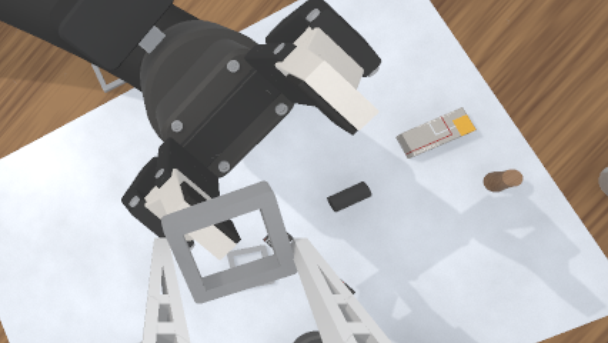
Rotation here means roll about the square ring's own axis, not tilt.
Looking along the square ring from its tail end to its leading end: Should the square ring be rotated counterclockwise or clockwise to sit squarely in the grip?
clockwise
